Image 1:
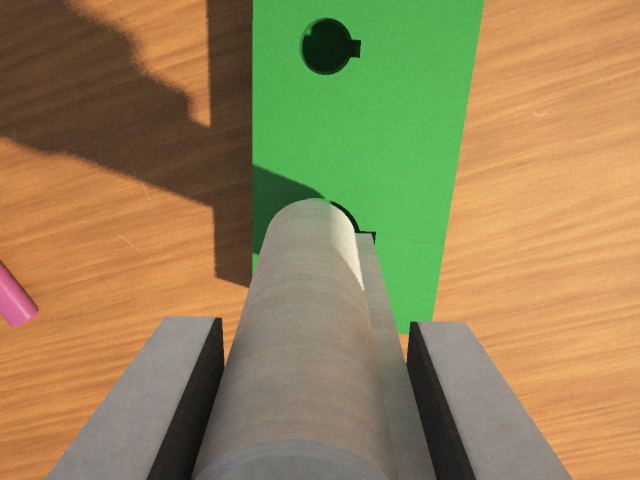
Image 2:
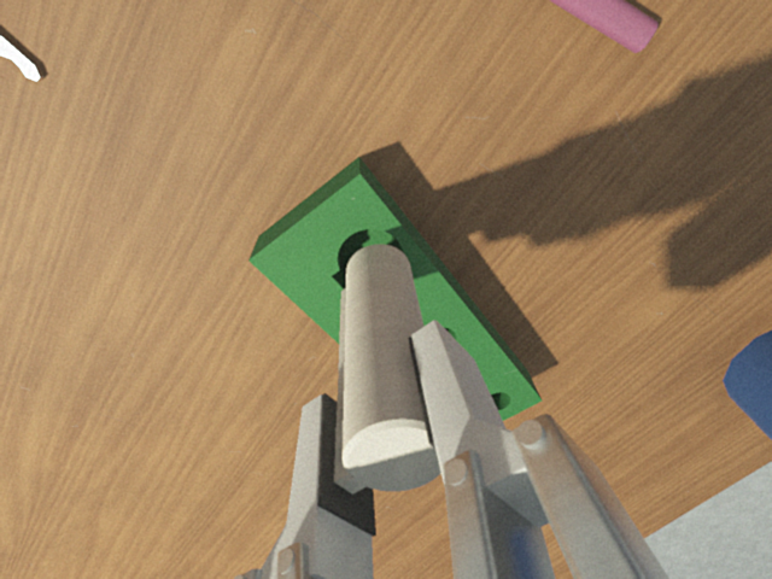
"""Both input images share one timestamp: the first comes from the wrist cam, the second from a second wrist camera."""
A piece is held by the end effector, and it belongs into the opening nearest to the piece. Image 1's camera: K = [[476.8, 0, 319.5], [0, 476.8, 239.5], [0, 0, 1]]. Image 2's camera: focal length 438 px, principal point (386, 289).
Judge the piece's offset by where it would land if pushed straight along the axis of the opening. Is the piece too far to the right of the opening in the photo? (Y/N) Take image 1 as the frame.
N
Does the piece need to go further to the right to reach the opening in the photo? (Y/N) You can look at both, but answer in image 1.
Y
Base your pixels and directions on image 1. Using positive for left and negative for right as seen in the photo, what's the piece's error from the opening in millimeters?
+1.4 mm
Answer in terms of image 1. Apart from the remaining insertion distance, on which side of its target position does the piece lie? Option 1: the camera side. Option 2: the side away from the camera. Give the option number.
1
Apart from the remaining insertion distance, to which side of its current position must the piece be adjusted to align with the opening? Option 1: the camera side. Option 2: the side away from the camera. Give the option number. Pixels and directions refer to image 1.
2
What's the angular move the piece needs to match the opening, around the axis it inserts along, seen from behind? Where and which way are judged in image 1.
2 degrees clockwise
